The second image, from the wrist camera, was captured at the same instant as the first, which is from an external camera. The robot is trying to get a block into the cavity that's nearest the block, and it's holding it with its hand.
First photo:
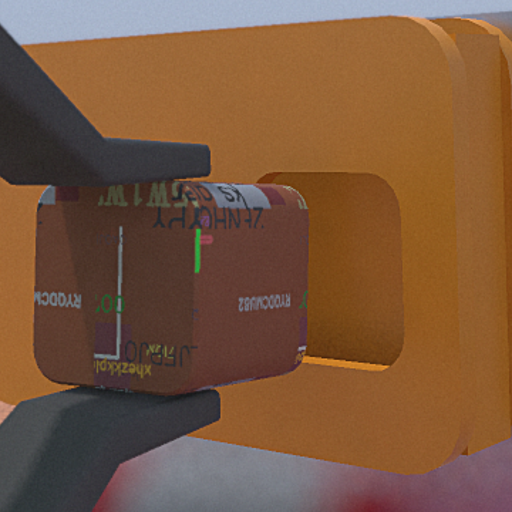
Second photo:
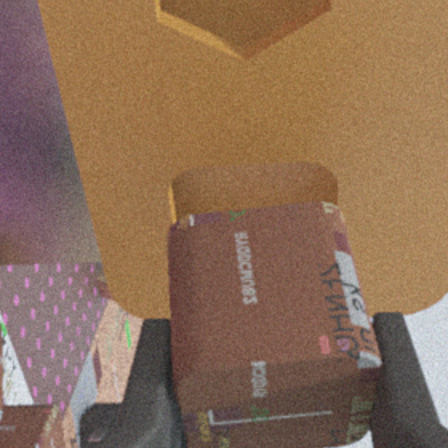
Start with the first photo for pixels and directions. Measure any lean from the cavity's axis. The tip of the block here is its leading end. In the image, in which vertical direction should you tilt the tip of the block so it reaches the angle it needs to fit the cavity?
Up
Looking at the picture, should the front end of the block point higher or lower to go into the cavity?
higher
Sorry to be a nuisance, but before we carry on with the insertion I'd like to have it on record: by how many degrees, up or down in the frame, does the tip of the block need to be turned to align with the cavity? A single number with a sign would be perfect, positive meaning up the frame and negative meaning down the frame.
+3.9°
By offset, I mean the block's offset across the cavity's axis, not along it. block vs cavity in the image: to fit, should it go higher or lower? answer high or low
low
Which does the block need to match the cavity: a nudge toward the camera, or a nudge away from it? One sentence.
It needs a nudge toward the camera.
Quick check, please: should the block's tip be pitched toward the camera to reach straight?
Yes
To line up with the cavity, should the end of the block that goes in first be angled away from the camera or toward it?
toward
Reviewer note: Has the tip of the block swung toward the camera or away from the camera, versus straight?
The tip has swung 8.8° away from the camera.
